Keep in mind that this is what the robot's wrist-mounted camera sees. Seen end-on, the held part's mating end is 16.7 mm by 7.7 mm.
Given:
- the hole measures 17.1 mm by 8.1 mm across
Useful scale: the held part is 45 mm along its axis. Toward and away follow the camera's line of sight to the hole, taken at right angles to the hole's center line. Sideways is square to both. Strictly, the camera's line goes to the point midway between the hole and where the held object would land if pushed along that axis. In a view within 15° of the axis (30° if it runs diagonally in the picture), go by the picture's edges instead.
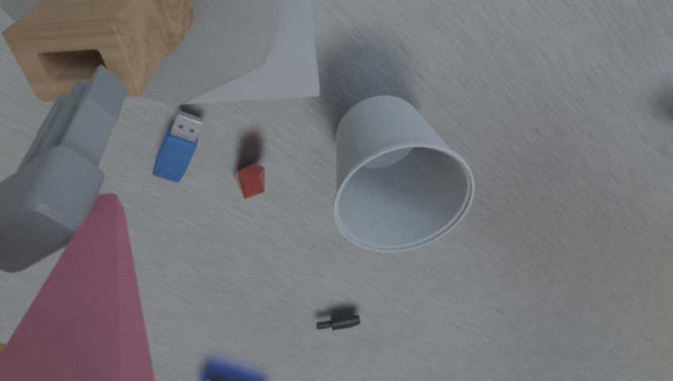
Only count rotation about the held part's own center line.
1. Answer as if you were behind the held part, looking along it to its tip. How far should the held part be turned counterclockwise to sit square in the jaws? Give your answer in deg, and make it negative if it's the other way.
-30
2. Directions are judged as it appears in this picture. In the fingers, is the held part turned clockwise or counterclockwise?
Counterclockwise
